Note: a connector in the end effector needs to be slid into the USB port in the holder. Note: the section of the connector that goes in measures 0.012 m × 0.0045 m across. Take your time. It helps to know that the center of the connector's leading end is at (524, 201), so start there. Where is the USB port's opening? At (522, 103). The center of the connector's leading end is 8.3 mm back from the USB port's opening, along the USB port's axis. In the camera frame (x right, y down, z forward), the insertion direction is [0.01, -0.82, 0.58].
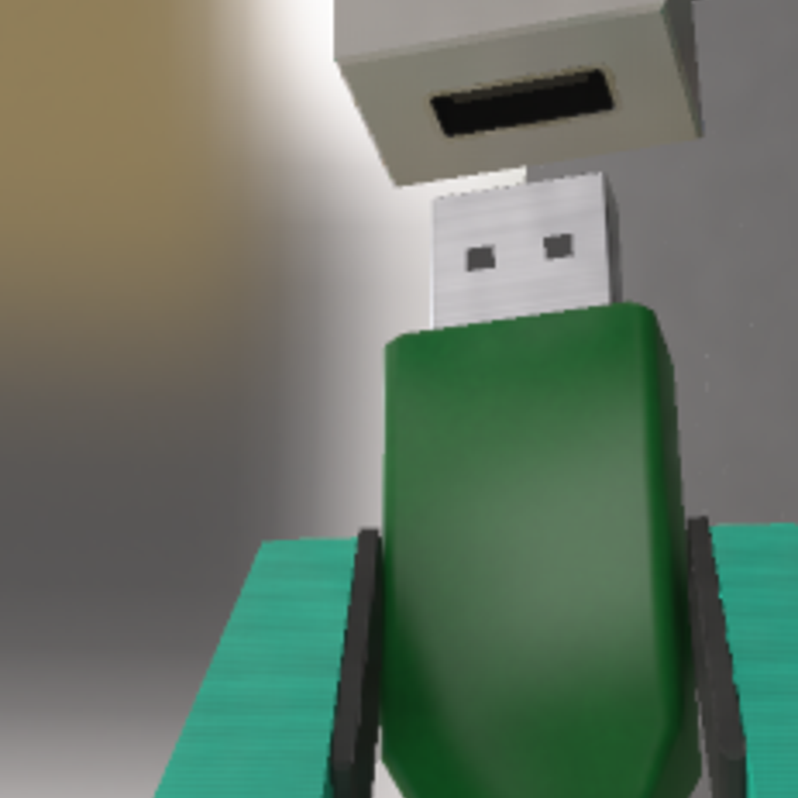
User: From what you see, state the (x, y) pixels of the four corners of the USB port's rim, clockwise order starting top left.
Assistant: (427, 97), (602, 67), (616, 109), (445, 137)

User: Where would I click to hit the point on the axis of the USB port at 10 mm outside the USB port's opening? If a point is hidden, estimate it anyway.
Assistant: (526, 220)

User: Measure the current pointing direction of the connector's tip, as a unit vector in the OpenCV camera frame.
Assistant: [0.01, -0.82, 0.58]

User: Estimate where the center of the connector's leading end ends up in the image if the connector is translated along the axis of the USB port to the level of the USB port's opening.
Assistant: (521, 104)

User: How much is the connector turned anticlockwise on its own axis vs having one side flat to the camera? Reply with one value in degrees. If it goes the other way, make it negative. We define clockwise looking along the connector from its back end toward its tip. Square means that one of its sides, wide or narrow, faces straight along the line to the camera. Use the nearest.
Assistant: 12

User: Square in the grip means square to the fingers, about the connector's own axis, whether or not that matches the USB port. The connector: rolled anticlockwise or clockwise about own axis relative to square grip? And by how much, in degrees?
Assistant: 11 degrees anticlockwise

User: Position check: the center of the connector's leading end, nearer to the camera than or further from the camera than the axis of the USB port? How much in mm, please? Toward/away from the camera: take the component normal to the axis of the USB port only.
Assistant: 0.1 mm further

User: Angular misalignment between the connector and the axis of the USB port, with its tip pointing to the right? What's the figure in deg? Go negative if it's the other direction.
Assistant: 0
